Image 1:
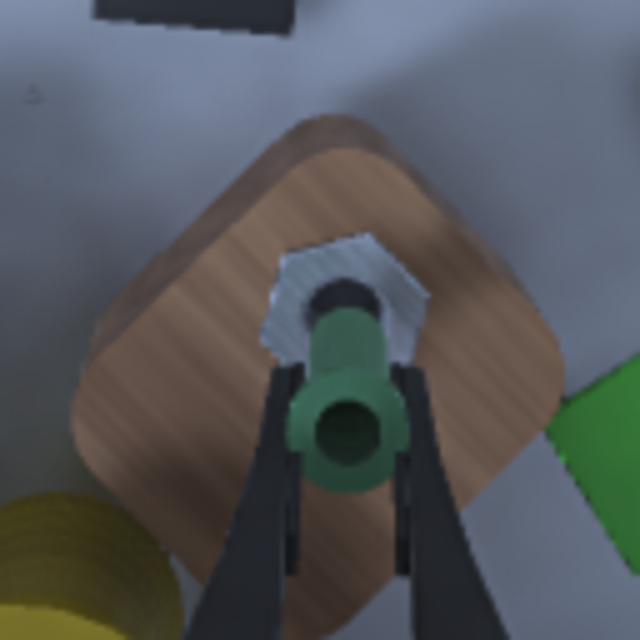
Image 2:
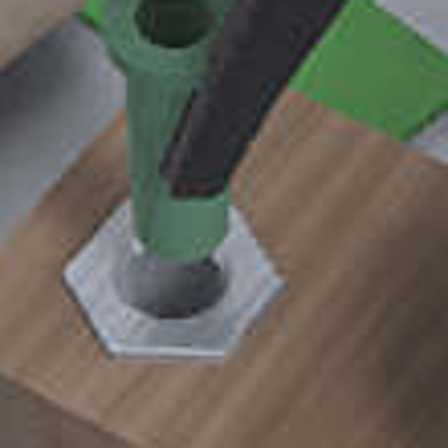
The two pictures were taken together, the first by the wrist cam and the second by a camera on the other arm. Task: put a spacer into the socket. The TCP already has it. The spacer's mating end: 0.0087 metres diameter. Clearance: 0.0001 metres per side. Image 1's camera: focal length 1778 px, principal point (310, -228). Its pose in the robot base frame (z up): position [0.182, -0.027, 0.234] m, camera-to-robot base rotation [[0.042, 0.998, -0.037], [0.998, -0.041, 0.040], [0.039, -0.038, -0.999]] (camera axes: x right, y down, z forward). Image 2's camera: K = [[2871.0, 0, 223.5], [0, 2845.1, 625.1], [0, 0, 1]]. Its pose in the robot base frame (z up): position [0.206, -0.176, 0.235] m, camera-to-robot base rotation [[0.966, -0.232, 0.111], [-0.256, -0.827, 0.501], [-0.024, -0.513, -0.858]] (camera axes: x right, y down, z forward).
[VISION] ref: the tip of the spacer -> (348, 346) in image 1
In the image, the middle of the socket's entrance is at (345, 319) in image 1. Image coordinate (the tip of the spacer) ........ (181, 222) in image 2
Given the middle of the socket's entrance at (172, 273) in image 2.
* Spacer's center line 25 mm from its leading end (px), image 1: (347, 421)
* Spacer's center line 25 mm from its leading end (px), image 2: (175, 42)
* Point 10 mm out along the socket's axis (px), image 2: (167, 203)
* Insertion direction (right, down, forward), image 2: [0.02, 0.51, 0.86]
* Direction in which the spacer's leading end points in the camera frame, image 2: [0.01, 0.46, 0.89]
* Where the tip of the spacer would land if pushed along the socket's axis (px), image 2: (184, 272)
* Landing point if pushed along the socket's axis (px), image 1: (344, 328)
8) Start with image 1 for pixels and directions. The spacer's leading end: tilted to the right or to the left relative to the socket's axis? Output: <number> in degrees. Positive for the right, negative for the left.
4
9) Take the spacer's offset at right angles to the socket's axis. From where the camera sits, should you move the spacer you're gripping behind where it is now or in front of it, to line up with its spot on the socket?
In front
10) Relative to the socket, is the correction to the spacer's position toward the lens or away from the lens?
Toward the lens
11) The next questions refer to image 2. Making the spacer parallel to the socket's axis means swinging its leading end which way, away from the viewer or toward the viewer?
Toward
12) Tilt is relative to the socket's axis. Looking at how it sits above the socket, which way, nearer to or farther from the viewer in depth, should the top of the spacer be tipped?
Away from the viewer
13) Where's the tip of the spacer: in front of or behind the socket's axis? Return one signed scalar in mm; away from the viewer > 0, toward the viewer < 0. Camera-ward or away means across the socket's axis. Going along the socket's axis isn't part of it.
0
